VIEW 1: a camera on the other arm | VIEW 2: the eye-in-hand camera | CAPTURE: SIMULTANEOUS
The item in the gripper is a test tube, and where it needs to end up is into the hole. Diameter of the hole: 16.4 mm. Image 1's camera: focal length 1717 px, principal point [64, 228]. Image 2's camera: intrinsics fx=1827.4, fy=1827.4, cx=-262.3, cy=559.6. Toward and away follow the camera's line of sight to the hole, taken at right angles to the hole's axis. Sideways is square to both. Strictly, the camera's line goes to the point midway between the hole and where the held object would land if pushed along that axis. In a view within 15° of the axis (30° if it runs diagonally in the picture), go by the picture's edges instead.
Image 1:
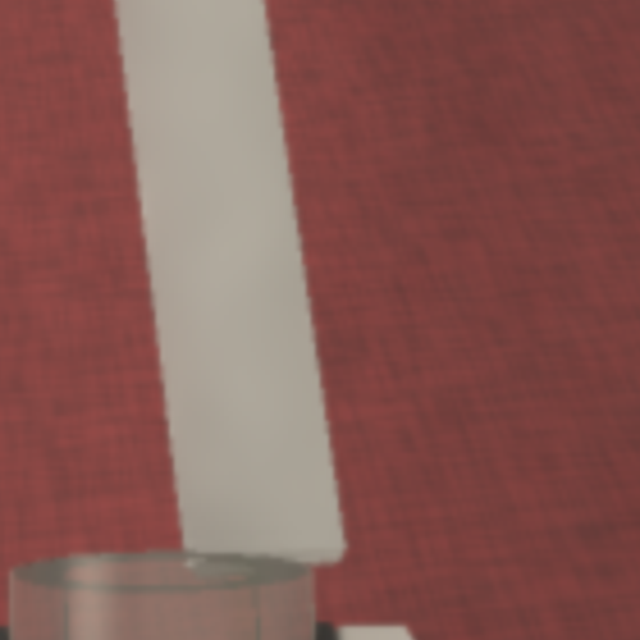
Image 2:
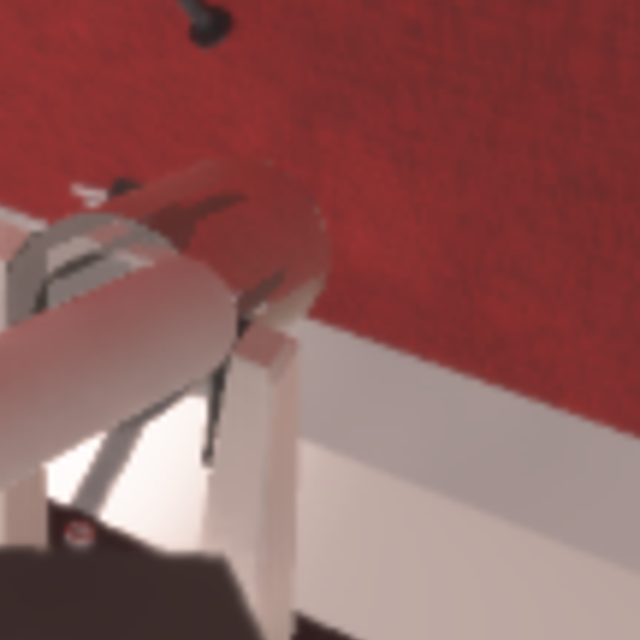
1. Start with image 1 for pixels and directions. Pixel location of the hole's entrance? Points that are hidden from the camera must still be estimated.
[160, 573]
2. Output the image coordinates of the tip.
[267, 569]
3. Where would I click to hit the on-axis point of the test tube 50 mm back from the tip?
[193, 33]
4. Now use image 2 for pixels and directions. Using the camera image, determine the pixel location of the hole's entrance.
[99, 324]
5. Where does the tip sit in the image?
[184, 315]
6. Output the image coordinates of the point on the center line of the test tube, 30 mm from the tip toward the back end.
[45, 386]
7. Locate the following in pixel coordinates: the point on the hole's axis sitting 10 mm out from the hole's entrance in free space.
[64, 343]
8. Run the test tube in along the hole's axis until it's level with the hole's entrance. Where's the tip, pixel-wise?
[186, 314]
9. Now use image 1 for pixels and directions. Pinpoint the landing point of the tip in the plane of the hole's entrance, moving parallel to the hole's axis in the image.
[267, 580]
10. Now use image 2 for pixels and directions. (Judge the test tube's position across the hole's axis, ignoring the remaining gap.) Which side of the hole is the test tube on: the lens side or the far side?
the lens side
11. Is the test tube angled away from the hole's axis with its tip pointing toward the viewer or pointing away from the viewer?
toward
